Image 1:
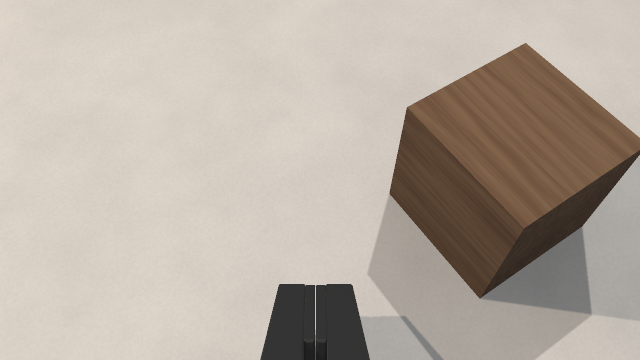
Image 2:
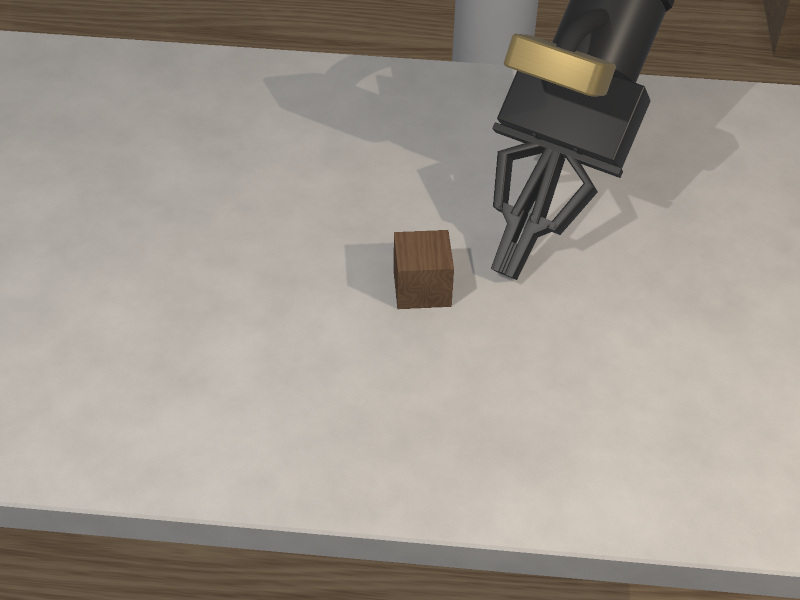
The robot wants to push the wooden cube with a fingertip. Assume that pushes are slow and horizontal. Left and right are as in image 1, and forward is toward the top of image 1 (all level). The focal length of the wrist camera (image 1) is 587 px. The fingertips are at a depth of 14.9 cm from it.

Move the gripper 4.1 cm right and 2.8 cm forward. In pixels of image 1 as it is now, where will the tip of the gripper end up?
[460, 215]

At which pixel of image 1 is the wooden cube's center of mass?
[502, 172]

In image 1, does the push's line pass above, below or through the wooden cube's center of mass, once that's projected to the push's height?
Through it

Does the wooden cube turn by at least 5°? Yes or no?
No
